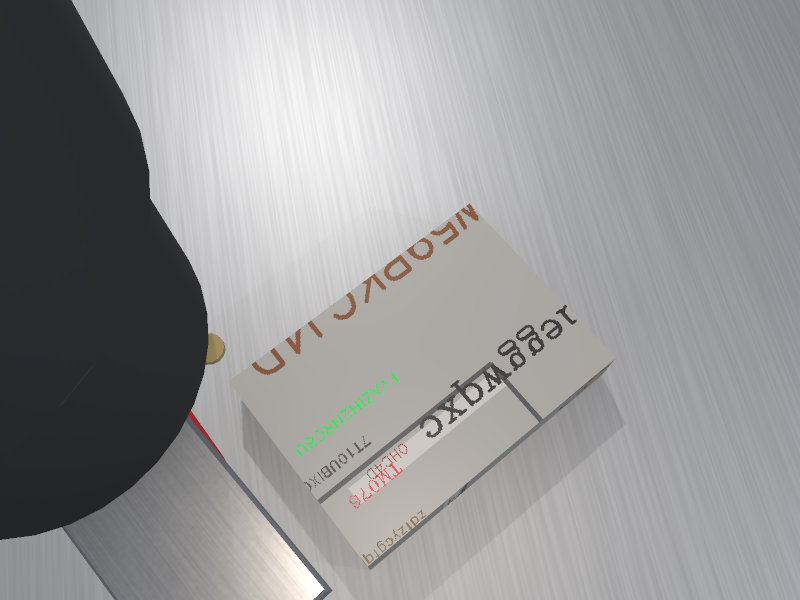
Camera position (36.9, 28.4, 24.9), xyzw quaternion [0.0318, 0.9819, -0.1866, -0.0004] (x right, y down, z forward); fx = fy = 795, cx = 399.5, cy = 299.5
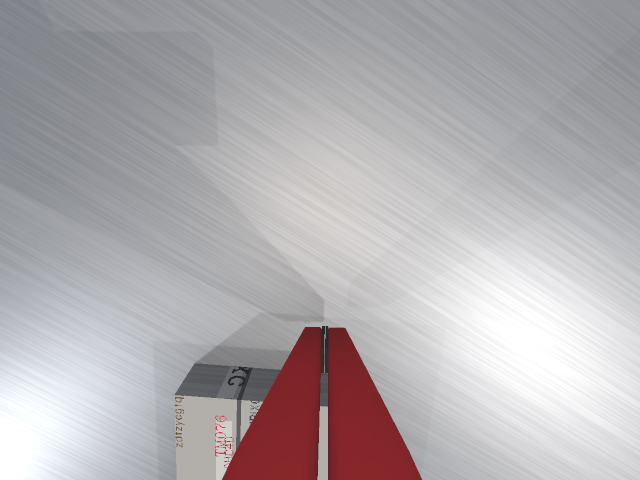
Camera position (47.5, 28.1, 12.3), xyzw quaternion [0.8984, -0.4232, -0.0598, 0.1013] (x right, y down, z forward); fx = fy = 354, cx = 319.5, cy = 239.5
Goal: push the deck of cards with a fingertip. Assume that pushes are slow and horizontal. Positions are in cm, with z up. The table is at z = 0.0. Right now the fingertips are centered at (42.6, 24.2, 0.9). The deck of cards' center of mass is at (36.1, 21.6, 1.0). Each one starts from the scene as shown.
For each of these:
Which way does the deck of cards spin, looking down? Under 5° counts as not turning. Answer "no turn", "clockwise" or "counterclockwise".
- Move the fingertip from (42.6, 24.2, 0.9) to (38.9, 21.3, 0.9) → clockwise
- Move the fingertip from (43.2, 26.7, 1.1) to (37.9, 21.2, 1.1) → clockwise
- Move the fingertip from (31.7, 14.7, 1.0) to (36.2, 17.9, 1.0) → counterclockwise
